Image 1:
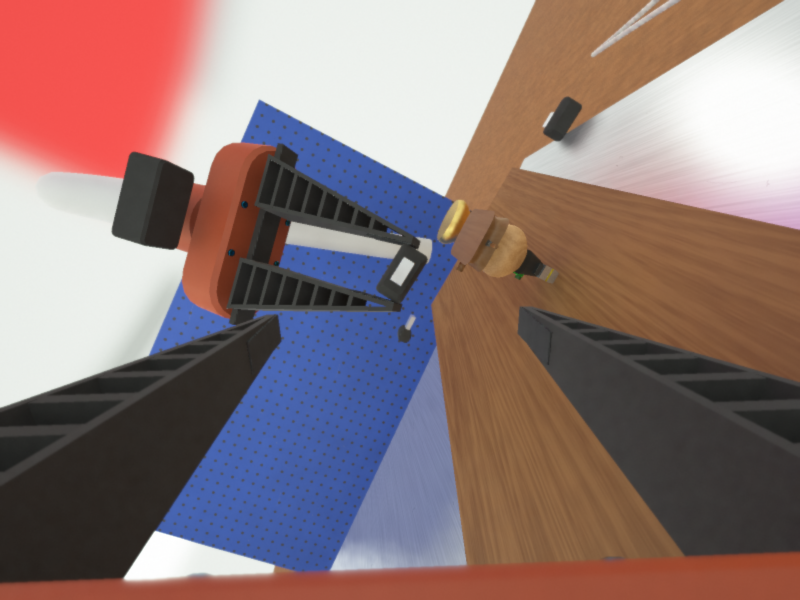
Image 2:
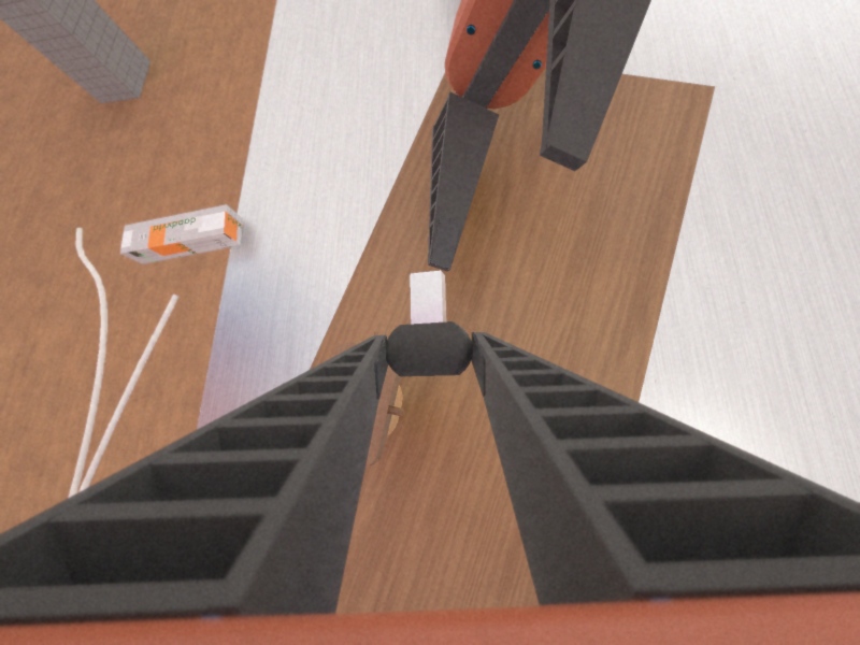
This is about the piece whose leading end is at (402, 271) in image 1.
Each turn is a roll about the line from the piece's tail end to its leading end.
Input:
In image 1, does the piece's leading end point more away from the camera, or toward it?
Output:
toward

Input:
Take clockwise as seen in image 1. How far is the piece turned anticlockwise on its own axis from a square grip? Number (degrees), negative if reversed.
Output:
-16

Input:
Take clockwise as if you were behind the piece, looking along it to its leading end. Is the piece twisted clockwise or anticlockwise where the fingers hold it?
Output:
anticlockwise
